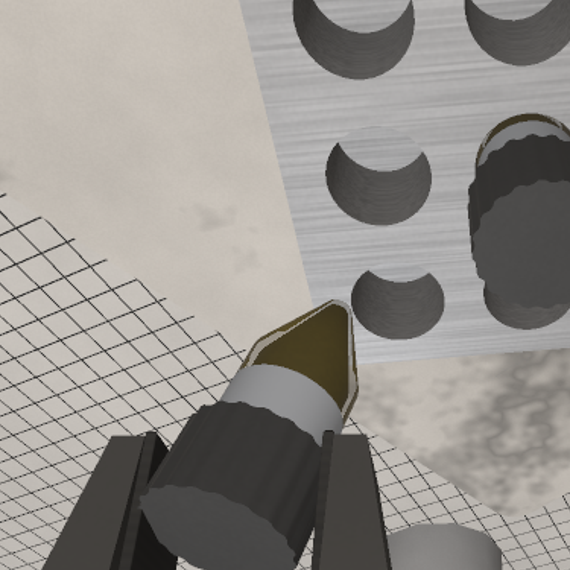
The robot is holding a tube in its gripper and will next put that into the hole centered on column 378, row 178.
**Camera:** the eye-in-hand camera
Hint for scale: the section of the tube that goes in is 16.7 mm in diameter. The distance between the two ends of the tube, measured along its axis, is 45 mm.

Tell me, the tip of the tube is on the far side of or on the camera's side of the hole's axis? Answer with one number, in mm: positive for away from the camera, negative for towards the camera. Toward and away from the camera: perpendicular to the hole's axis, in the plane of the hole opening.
13.0
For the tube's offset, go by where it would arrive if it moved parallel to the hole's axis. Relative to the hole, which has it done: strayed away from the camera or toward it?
away
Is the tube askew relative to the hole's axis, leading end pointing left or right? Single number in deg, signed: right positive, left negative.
16
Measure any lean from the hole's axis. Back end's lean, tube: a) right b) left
b
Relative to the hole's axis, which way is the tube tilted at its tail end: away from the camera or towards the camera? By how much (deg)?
8 degrees away
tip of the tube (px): [339, 309]
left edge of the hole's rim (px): [325, 171]
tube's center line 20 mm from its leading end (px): [291, 398]
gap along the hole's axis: 19.4 mm
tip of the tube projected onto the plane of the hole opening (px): [346, 244]
